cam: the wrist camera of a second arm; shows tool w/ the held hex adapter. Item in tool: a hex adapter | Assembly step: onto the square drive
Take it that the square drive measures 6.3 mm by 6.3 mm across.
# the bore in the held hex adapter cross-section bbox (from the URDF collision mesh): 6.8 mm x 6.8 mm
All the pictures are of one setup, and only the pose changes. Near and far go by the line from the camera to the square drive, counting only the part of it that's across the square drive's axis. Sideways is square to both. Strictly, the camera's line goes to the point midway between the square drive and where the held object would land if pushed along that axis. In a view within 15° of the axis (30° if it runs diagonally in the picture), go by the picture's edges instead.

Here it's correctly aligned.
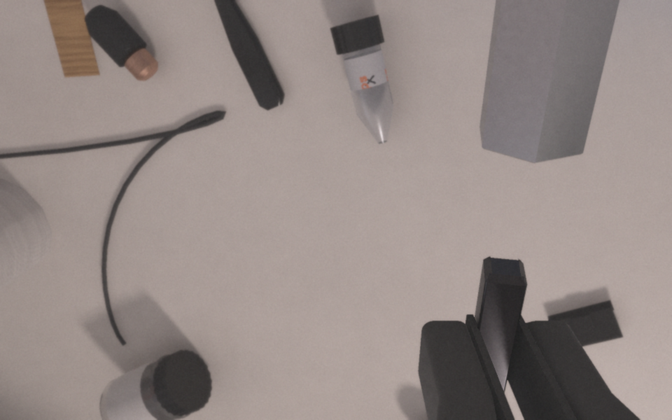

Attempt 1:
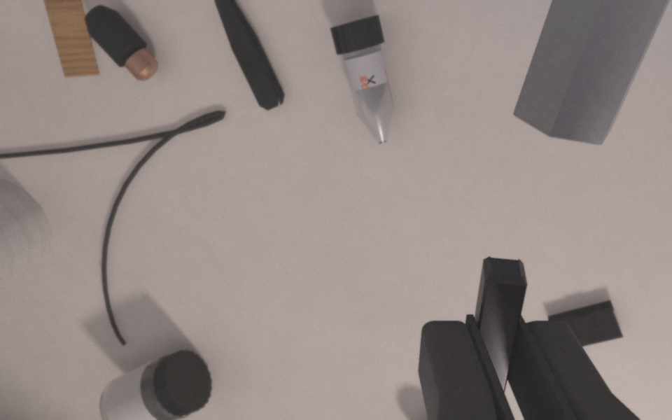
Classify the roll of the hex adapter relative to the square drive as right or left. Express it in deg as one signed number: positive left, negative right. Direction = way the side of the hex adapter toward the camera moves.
+23

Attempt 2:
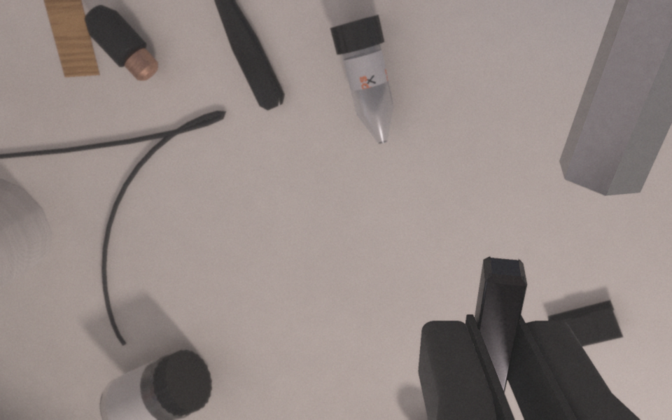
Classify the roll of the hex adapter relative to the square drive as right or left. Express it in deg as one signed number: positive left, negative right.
+2

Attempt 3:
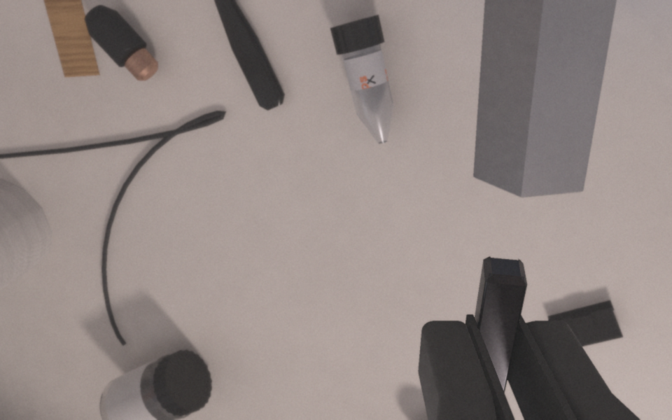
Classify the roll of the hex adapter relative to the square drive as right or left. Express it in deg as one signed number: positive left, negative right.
+15

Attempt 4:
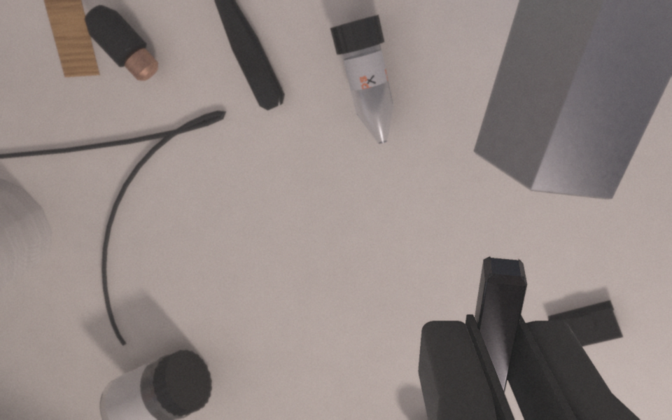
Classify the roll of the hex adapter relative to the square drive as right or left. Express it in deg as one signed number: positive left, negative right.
+19
